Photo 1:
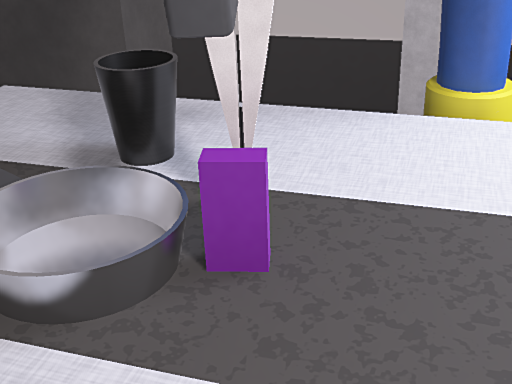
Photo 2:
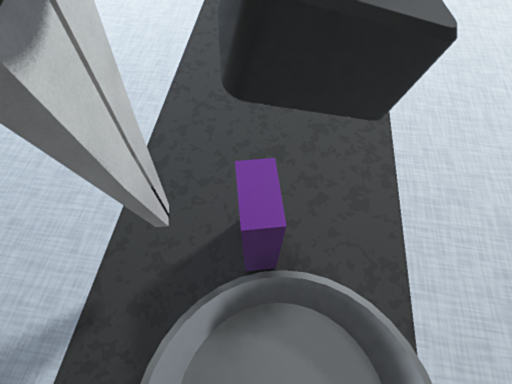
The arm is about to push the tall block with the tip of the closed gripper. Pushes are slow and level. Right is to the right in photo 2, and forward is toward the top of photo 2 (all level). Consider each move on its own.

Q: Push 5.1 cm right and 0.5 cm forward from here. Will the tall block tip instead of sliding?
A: Yes

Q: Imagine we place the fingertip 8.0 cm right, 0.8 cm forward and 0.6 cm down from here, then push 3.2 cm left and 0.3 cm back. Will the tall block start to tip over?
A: Yes.

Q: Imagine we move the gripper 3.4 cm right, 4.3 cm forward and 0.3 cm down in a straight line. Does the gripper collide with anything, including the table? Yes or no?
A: No
